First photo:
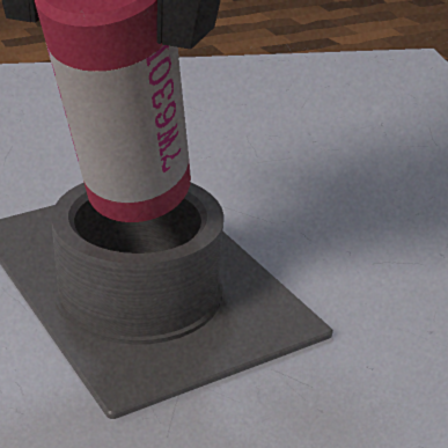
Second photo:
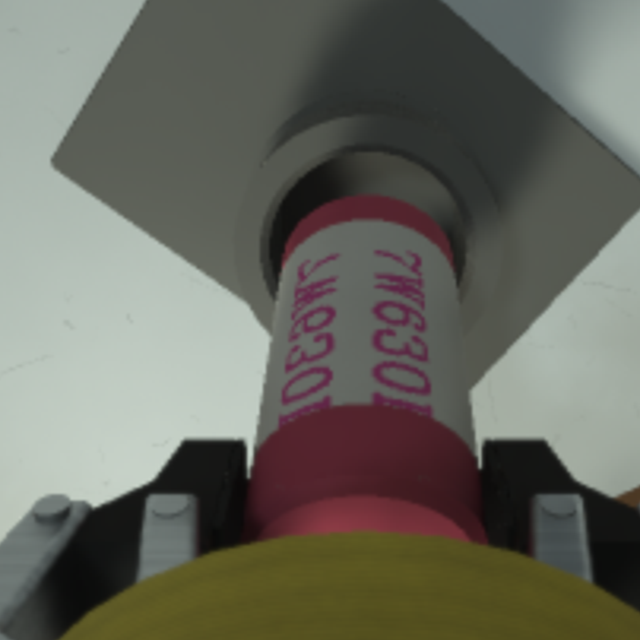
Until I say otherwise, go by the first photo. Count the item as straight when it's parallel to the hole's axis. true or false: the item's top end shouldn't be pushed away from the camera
false
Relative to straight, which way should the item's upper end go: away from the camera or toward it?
Its upper end should go away from the camera.
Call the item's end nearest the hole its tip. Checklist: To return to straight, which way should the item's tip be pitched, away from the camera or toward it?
The tip should be pitched 16° toward the camera.
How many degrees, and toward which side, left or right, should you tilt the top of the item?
8 degrees, right
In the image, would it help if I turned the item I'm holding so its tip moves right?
No
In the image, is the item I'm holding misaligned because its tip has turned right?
Yes
